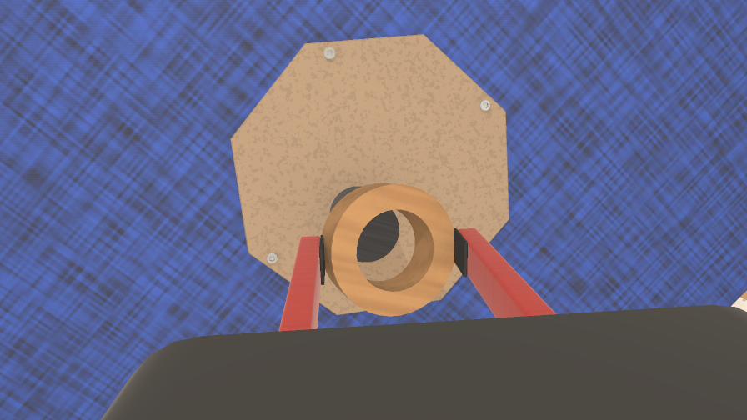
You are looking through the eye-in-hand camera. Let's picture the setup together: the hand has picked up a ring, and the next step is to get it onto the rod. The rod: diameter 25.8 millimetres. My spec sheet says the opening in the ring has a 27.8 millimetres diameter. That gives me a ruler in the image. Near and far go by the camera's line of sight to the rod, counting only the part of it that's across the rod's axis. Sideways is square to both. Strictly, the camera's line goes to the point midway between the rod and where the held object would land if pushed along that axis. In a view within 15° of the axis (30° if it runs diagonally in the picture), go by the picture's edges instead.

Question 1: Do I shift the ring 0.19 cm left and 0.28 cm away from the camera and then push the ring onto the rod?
Not yet. That move goes the wrong way. Tilt the ring's tail end 12° left, pivoting on its leading end. Move the ring 0.19 cm left and 0.28 cm towards the camera. Then push it straight on.
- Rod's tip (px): (367, 231)
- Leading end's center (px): (380, 243)
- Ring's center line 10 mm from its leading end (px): (389, 247)
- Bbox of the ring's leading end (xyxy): [321, 183, 435, 303]
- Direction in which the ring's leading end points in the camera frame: [-0.31, -0.07, 0.95]
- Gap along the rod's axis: 1.35 cm
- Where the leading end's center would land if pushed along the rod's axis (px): (374, 234)
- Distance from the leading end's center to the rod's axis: 0.34 cm
